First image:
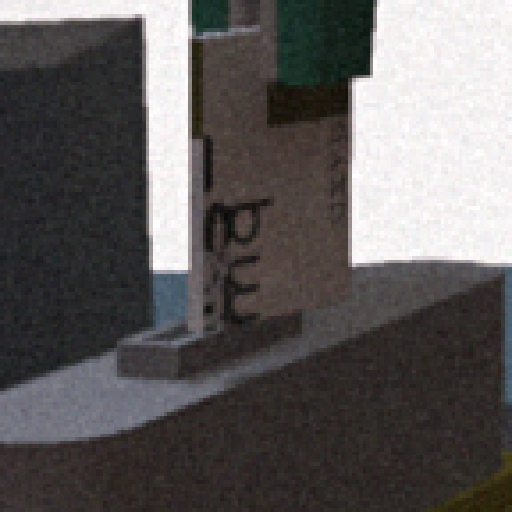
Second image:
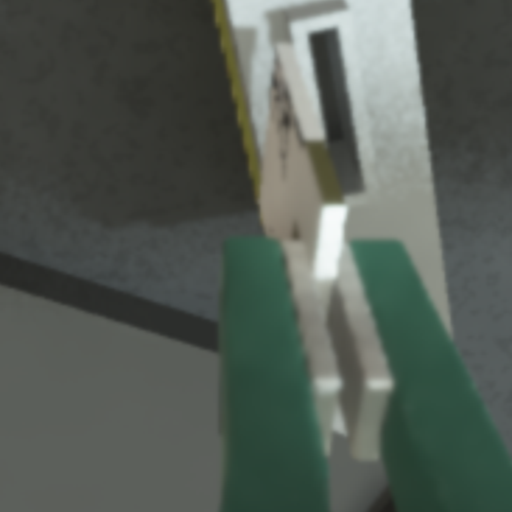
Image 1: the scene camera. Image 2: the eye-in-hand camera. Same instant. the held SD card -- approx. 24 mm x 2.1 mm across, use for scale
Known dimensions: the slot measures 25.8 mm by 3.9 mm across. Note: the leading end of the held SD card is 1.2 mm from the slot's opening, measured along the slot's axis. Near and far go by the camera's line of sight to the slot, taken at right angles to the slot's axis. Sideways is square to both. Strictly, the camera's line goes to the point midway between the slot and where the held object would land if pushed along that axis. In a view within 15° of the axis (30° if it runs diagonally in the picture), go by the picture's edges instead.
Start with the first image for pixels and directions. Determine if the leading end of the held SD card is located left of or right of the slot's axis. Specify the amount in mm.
right, 7 mm
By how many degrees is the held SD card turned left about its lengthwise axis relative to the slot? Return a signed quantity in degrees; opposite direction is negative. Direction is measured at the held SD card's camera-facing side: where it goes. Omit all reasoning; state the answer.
14.8
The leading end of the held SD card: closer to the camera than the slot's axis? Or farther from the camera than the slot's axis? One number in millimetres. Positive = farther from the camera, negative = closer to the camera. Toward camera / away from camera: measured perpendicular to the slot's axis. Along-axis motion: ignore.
-5
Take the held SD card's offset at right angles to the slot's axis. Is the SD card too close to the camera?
Yes.
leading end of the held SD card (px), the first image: (271, 316)
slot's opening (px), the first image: (212, 320)
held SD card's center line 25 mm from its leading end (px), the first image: (272, 91)
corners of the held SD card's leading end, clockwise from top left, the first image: (188, 331), (336, 298), (350, 301), (202, 333)
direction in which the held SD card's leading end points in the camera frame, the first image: [0.05, 0.96, 0.28]
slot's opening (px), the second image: (337, 115)
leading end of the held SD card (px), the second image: (274, 125)
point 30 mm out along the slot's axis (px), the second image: (403, 273)
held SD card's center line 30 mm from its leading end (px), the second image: (317, 289)
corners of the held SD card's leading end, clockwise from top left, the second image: (274, 42), (291, 43), (274, 201), (258, 201)
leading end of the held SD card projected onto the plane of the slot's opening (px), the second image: (273, 120)
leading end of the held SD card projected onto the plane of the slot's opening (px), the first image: (271, 326)
